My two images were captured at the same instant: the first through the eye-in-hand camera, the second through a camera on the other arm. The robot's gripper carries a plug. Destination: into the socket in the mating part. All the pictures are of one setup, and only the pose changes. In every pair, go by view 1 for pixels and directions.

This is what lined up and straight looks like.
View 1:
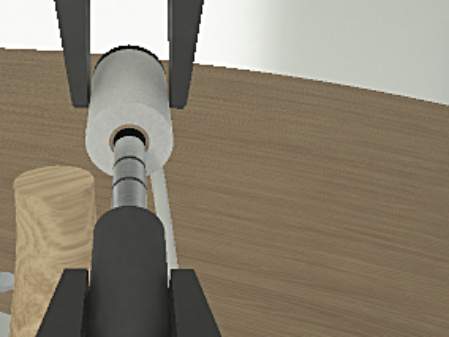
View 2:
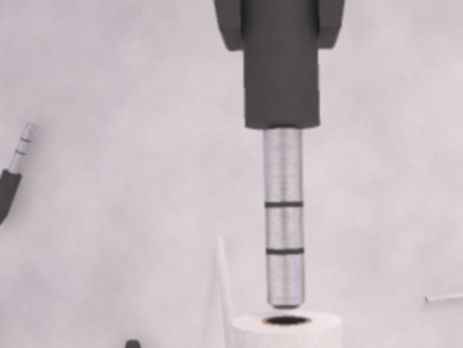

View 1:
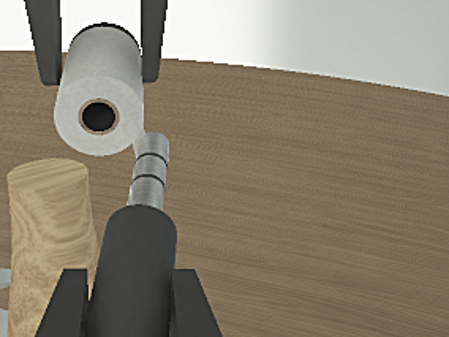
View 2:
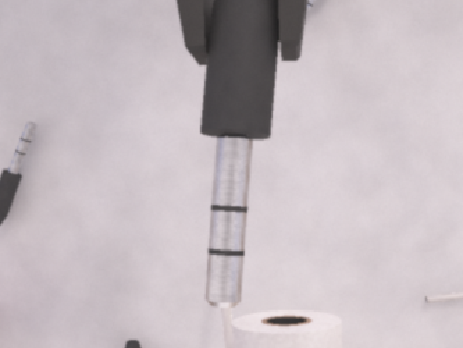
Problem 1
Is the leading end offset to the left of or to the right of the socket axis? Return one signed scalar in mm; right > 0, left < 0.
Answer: 11.4

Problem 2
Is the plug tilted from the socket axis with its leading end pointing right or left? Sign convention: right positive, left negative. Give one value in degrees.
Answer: 6

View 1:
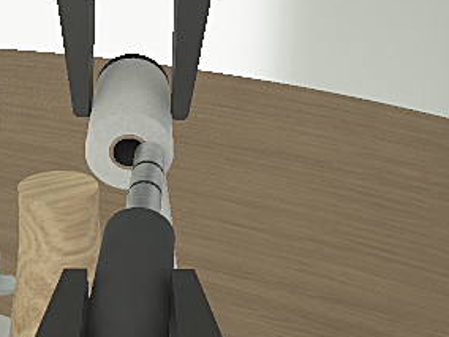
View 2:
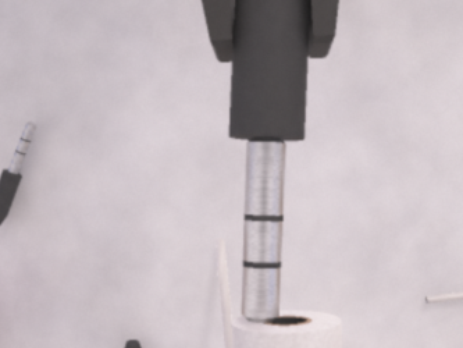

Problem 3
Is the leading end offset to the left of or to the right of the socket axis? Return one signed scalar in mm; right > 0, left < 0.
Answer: 4.4

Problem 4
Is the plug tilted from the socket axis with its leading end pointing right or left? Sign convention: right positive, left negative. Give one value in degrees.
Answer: 4
